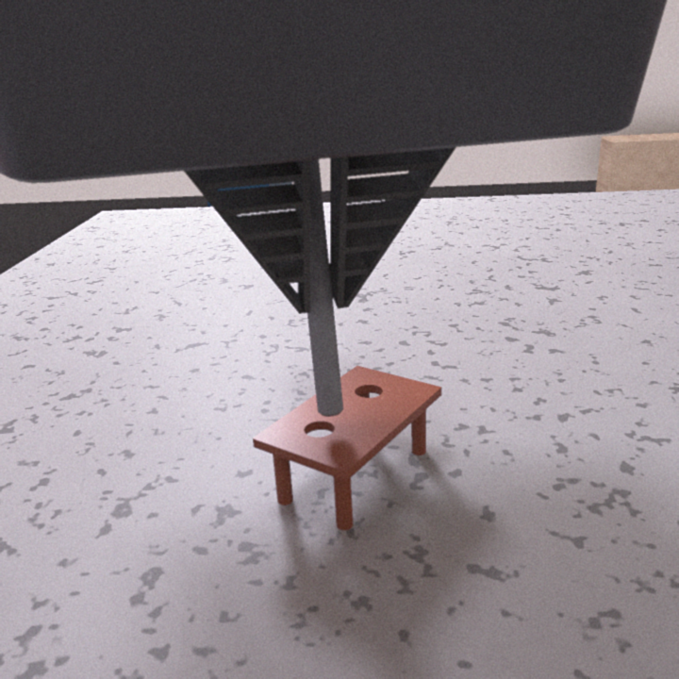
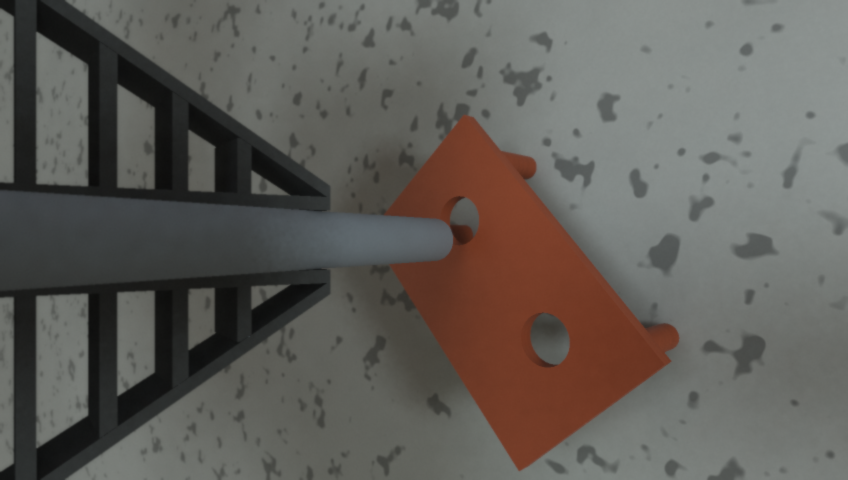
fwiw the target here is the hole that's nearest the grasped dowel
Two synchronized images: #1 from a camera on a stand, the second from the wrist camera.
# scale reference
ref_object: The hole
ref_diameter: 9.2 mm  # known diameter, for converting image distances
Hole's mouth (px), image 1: (319, 428)
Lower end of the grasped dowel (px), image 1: (331, 413)
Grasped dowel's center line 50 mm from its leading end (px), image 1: (313, 242)
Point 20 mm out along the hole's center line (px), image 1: (315, 368)
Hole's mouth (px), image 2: (458, 220)
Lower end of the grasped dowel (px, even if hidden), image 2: (436, 239)
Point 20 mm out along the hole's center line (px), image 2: (385, 217)
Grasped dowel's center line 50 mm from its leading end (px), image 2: (231, 240)
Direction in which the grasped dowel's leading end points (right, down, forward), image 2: [0.47, 0.00, 0.88]
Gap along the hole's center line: 5 mm
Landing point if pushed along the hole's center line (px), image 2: (453, 239)
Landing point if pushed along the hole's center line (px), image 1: (331, 428)
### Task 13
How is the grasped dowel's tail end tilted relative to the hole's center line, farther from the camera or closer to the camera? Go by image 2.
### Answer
Closer
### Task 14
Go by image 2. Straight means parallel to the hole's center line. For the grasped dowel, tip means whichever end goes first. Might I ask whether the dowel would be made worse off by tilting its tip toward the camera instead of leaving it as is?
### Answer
No
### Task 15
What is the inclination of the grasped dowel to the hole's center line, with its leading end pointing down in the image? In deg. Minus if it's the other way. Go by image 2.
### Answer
0
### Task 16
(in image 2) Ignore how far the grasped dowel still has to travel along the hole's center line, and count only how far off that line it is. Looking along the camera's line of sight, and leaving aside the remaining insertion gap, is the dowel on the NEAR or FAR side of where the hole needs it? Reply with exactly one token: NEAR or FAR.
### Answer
FAR
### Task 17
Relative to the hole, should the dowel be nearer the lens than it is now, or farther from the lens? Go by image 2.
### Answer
Nearer
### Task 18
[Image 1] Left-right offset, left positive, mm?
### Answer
-4 mm
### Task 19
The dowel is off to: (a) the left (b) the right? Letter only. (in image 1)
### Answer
b
